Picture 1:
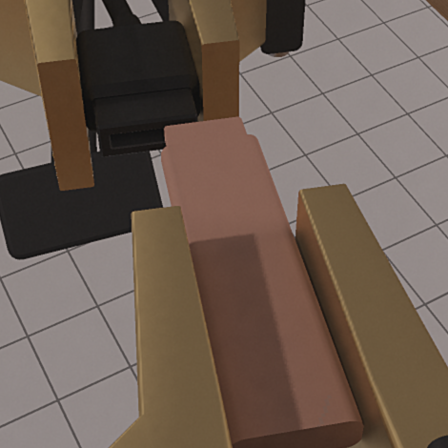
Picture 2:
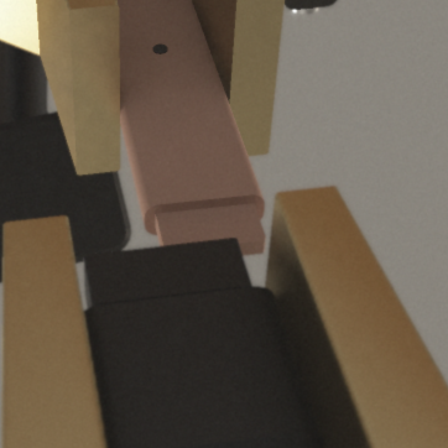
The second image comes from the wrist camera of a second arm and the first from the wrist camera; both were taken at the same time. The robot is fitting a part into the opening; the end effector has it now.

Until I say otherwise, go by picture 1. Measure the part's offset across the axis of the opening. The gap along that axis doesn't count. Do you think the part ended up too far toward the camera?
Yes
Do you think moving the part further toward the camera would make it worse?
Yes
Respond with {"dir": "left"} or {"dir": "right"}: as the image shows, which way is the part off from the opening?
{"dir": "right"}
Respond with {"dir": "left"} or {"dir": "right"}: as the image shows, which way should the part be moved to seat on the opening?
{"dir": "left"}
